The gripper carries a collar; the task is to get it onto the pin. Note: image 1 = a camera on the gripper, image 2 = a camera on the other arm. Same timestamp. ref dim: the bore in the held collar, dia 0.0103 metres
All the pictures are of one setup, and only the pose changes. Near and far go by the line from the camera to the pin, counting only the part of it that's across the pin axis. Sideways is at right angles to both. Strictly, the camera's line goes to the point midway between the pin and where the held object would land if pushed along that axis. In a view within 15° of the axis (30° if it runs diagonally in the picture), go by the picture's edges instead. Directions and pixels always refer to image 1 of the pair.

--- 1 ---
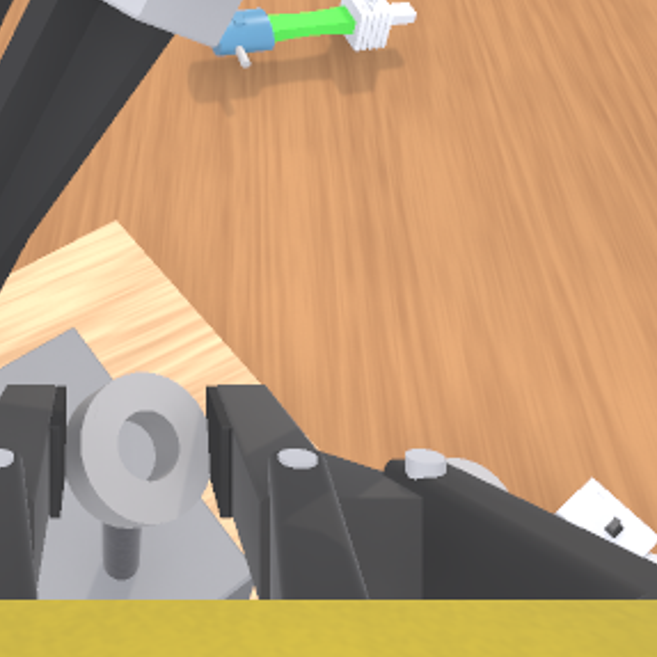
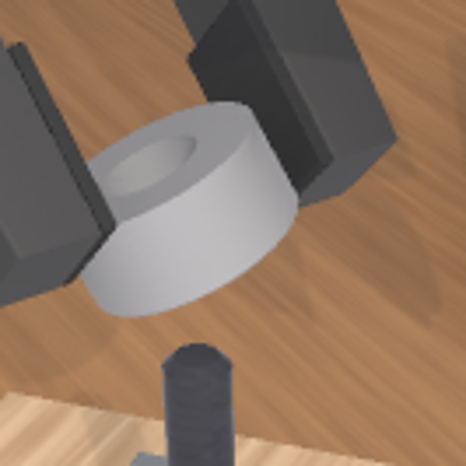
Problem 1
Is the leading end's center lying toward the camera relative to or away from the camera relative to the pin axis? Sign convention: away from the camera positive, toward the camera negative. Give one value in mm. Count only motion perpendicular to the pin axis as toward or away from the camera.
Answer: +1.7
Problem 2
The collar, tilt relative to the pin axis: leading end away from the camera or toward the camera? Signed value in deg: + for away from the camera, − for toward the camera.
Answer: +18
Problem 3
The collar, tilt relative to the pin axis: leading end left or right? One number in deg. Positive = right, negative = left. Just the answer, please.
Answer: -20
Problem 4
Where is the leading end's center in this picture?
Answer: (126, 453)
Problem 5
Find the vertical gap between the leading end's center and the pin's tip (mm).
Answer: 13.1 mm

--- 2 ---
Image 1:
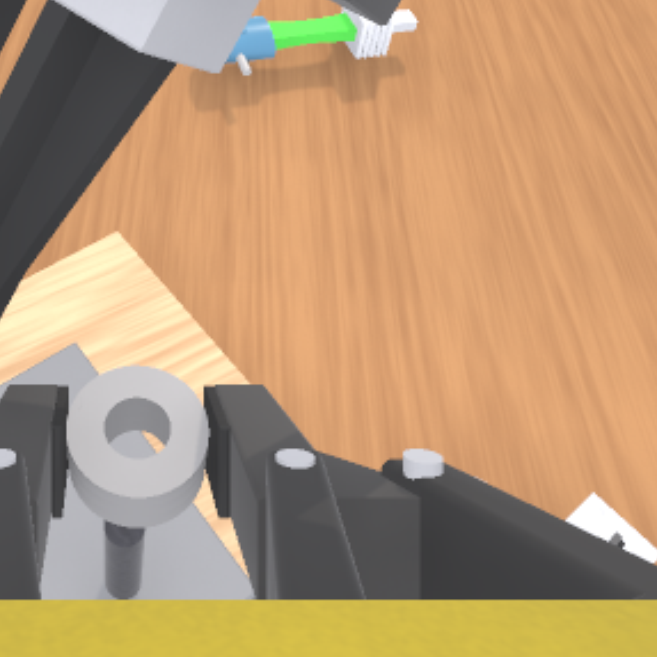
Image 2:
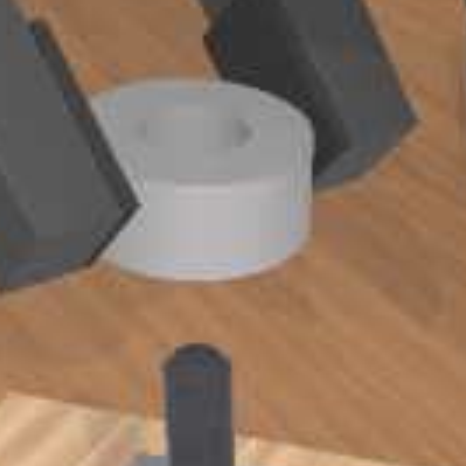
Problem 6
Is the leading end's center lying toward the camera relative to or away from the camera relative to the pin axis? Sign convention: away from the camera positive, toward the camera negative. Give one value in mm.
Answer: +3.0
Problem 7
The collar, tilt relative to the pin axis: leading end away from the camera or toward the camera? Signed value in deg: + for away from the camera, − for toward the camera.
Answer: -3
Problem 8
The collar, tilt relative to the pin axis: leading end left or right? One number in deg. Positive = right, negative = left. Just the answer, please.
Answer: +1
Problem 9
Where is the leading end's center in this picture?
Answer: (136, 460)
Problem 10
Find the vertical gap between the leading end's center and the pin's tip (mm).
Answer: 16.9 mm

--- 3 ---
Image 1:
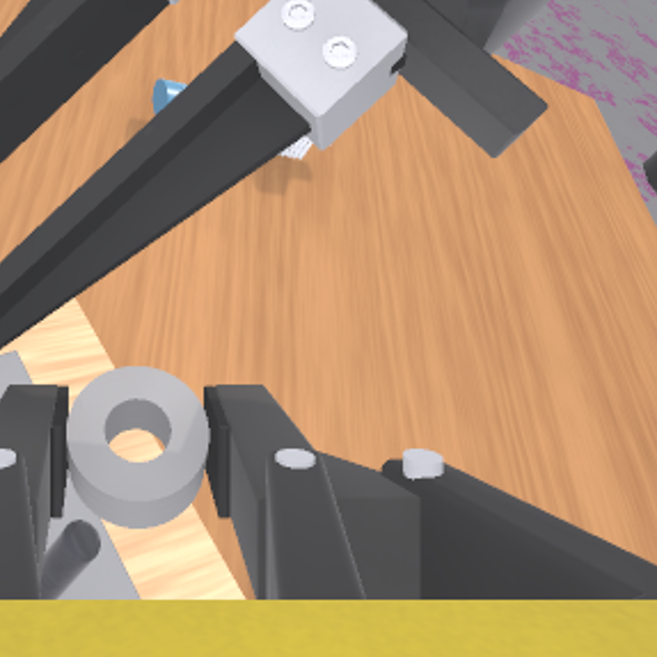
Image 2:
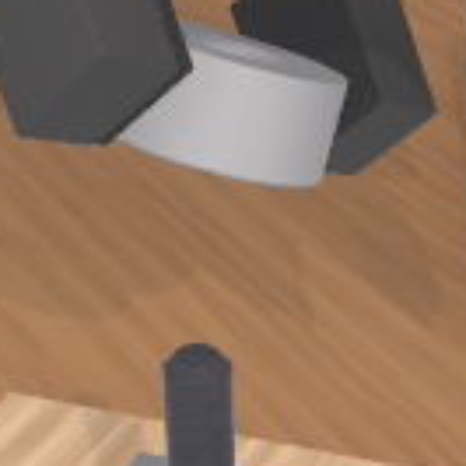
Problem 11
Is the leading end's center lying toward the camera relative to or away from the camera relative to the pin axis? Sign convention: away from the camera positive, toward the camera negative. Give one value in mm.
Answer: +2.3
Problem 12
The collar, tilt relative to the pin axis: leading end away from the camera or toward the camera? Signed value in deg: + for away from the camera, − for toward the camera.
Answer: +15
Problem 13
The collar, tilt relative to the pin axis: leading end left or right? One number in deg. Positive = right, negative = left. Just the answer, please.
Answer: +16
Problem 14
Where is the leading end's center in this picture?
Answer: (136, 459)
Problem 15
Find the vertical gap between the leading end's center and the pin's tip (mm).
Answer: 24.1 mm

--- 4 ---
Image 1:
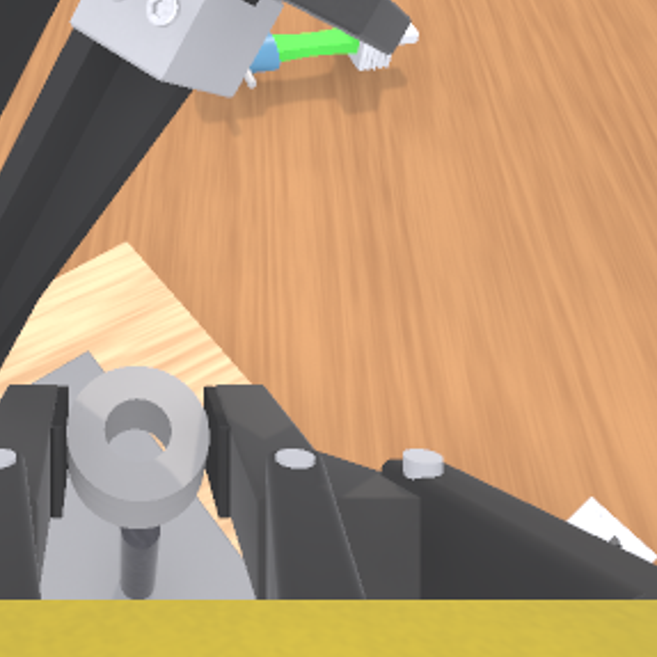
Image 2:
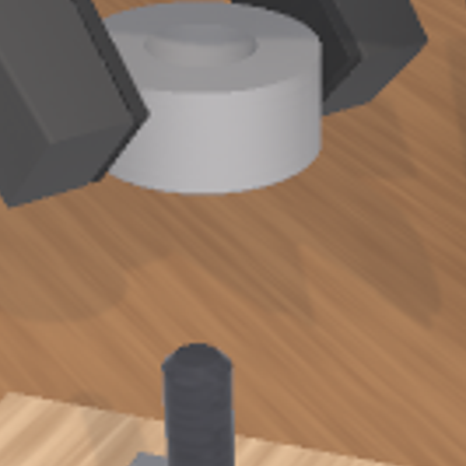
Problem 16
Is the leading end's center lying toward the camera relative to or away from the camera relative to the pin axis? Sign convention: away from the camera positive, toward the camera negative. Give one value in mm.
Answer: +0.7
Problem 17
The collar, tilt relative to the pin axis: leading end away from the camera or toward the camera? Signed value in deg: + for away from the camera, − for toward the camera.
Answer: 0
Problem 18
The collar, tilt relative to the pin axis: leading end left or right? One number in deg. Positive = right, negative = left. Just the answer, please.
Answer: -1
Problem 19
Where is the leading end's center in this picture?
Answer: (136, 459)
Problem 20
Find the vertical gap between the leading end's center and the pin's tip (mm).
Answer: 23.6 mm
